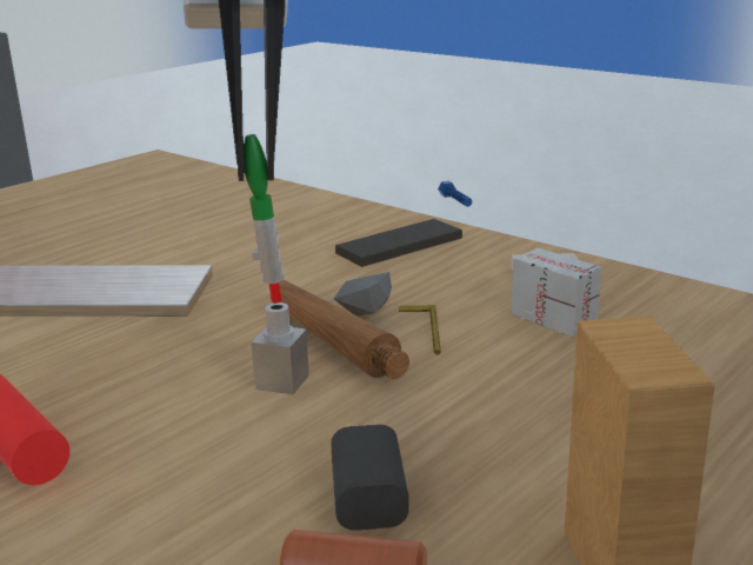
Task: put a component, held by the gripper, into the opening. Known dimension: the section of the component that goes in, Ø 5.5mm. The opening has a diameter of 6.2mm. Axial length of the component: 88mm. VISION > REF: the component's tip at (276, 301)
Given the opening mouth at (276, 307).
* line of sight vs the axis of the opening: 66°
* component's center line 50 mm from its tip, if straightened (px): (269, 209)
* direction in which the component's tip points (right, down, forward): [0.10, 0.91, 0.40]
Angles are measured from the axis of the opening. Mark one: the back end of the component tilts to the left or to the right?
left
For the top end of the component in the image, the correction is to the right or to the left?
right
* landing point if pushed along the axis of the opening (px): (277, 308)
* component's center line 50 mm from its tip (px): (262, 210)
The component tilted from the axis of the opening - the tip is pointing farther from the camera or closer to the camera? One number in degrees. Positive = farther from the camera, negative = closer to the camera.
0
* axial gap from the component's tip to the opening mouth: 4.2 mm
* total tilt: 4°
